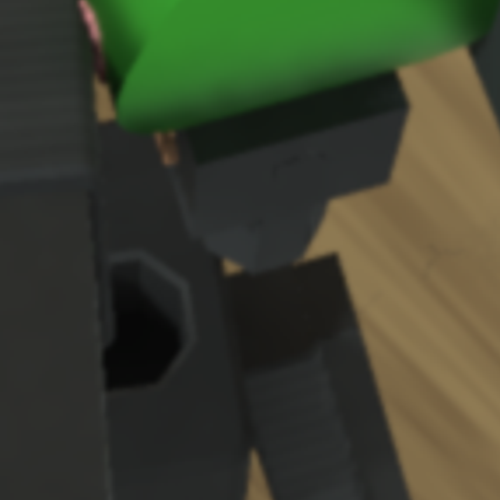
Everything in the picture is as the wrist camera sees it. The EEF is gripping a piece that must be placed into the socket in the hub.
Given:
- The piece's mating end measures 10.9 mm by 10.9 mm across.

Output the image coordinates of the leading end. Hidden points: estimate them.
(258, 210)

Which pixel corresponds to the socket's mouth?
(122, 321)

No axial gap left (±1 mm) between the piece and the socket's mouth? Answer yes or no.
no

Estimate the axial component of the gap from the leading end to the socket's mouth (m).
0.0098 m

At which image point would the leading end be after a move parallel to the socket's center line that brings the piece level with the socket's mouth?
(254, 250)

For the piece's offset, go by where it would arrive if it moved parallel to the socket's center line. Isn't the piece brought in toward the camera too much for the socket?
No

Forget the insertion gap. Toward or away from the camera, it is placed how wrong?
Too far away from the camera
